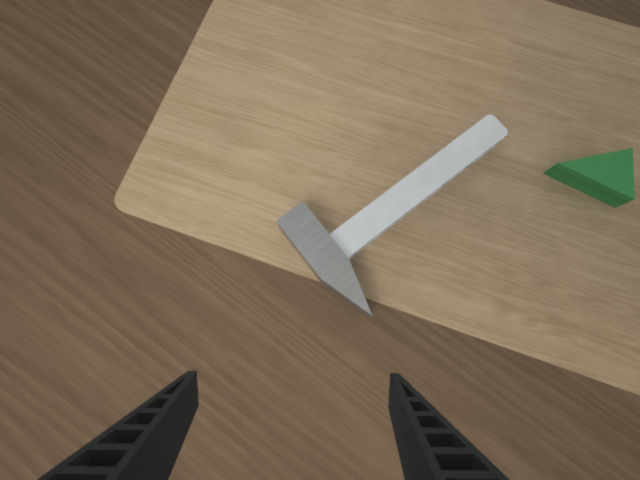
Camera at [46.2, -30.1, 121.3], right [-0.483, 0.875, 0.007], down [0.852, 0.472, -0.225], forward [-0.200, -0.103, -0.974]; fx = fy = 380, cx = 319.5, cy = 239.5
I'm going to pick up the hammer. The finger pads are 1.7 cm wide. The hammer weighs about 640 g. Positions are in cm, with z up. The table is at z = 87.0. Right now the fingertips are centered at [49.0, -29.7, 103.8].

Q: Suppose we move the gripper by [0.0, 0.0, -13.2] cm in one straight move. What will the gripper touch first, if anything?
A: Nothing

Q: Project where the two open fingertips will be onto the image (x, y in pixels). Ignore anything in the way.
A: [250, 361] and [357, 363]

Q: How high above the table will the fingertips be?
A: 3.6 cm
